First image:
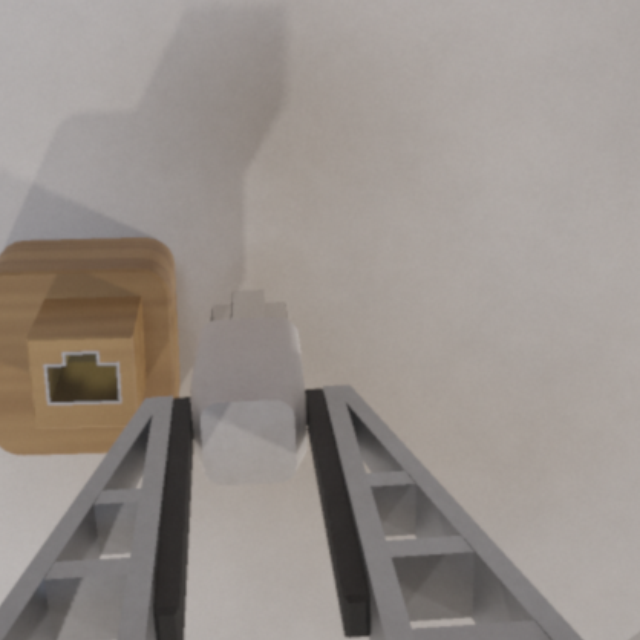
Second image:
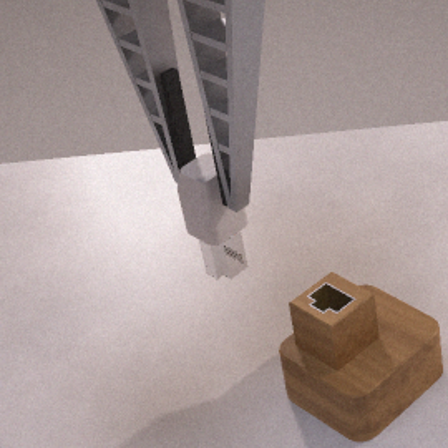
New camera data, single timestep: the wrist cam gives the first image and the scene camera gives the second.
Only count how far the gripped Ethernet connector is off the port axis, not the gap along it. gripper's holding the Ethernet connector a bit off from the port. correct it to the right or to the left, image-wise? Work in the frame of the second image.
to the right
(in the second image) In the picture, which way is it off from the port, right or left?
left
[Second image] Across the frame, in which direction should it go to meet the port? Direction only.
right
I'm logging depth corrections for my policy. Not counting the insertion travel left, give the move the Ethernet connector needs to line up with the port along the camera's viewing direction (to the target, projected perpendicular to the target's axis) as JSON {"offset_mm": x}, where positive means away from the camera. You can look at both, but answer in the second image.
{"offset_mm": -15}
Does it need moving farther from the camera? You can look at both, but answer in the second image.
No.
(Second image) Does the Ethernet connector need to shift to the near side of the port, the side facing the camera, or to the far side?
near
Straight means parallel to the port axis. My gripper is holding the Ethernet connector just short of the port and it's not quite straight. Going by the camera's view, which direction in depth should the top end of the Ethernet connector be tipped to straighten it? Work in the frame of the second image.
Away from the camera
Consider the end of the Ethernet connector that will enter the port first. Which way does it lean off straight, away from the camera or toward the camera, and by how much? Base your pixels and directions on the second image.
Away from the camera, 2.8°
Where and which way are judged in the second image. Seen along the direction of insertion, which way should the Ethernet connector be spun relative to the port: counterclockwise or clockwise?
It should be spun clockwise.
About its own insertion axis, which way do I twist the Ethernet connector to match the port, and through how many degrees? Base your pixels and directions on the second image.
Clockwise, through 2.4 degrees.
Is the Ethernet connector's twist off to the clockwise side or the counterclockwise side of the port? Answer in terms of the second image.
counterclockwise
